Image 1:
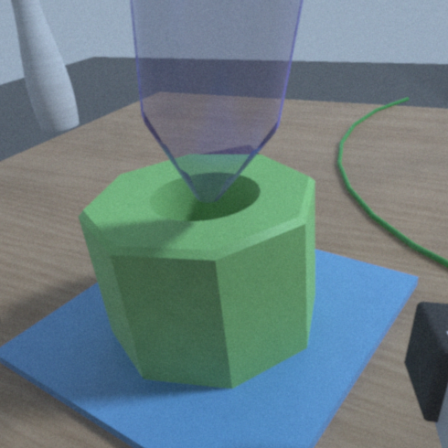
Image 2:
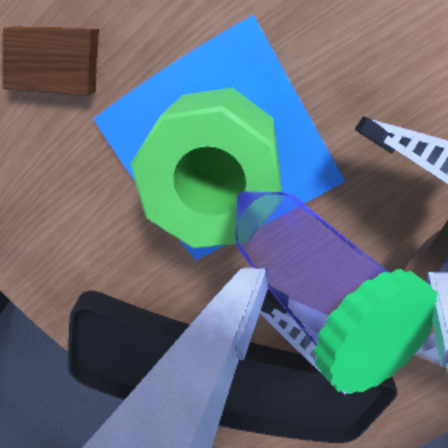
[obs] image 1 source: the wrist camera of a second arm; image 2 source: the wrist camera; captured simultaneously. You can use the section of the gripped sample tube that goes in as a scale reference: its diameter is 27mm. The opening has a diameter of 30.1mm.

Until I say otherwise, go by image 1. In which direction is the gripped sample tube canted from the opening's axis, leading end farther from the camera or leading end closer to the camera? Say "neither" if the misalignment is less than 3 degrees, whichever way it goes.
Farther

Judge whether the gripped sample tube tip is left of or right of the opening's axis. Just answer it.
Right

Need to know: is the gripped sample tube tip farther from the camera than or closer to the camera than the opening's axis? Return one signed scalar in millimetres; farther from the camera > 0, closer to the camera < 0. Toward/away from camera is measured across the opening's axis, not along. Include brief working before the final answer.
Image 1: leading end at (207, 191), opening at (204, 194)
Image 2: leading end at (244, 199), opening at (209, 182)
Let g be the gap along the axis, d the offset away from image 1's camera, and s the offset to the right in image 1
s ≈ 0.9 mm
In image 1 it looks 0.6 mm out along the axis: 0.91 g + 0.42 d = 0.6
In image 2 it looks 15.0 mm across the axis (right is positive): -1.0 d - 0.05 s = 15.0
Solving: g = 7.6 mm, d = -15.0 mm
So: -15.0
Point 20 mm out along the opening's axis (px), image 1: (194, 120)
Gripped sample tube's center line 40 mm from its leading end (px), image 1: (215, 32)
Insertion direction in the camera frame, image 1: [0.08, 0.84, 0.54]
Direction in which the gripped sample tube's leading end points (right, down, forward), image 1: [-0.09, 0.55, 0.83]
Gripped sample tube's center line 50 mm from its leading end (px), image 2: (311, 269)
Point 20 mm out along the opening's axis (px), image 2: (201, 204)
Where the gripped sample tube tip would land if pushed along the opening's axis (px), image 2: (245, 191)
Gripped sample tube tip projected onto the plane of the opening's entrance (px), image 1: (211, 219)
